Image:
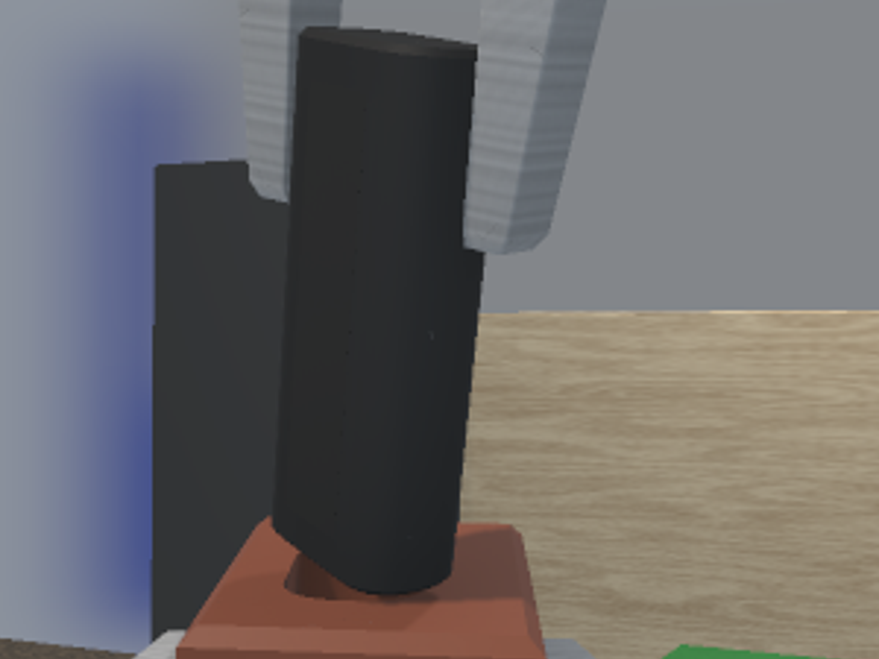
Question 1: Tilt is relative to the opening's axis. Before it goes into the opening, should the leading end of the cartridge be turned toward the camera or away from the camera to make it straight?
toward

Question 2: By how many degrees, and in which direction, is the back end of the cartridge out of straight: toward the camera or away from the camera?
10.5°, toward the camera

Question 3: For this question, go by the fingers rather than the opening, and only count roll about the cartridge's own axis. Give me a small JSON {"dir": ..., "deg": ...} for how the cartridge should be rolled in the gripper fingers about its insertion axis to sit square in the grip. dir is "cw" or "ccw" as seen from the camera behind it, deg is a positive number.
{"dir": "ccw", "deg": 14.6}

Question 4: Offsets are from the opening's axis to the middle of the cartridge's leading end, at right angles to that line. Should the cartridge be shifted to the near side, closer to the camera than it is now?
No

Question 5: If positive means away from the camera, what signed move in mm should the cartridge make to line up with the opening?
+3 mm

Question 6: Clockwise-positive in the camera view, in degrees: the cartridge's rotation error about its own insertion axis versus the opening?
-37.6°

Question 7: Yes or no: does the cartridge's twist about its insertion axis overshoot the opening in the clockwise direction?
No

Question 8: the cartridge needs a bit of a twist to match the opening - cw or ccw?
cw

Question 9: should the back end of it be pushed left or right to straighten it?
left

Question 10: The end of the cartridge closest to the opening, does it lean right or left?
It leans left.
